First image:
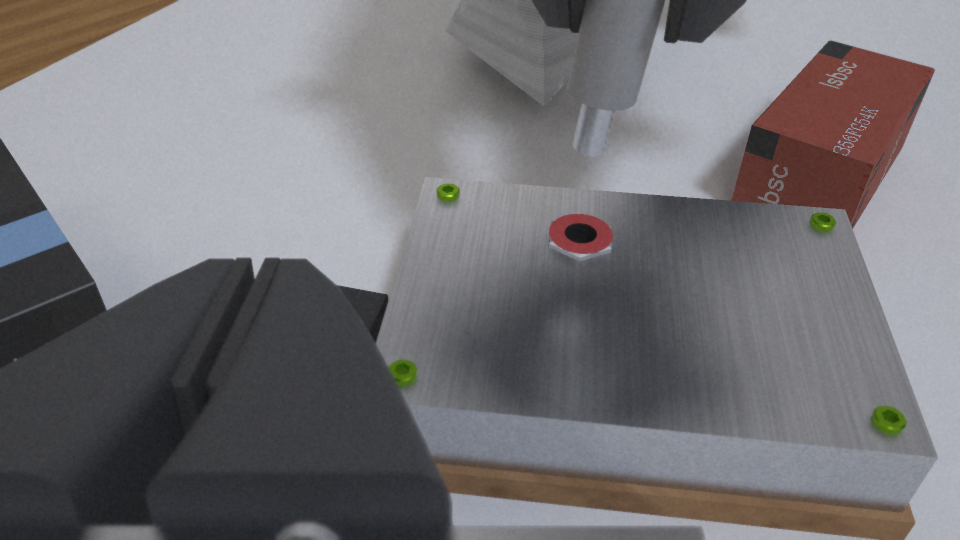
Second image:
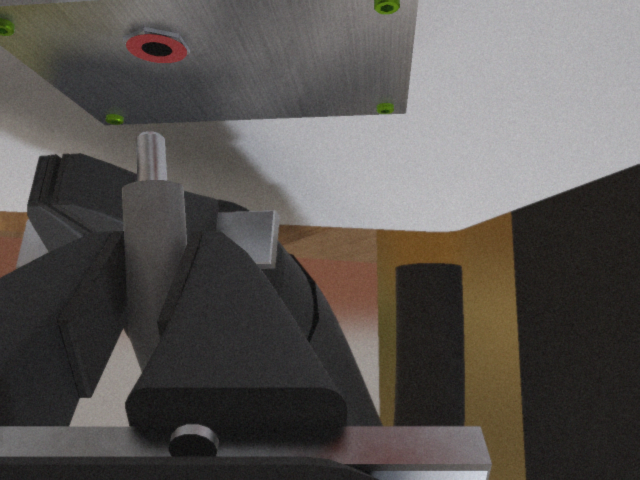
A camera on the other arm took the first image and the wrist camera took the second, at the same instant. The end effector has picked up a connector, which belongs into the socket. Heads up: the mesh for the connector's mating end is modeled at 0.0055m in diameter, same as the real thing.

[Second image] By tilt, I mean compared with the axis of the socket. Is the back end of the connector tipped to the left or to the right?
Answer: right

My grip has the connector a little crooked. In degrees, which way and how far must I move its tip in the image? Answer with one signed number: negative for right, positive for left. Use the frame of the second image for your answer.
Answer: -6°

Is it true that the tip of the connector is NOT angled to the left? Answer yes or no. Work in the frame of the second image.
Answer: no

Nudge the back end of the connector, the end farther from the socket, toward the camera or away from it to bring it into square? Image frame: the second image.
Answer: Away from it

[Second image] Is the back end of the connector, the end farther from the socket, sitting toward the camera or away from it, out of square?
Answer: Toward the camera

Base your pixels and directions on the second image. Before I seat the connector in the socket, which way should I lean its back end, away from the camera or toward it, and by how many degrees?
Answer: Away from the camera, by 4 degrees.
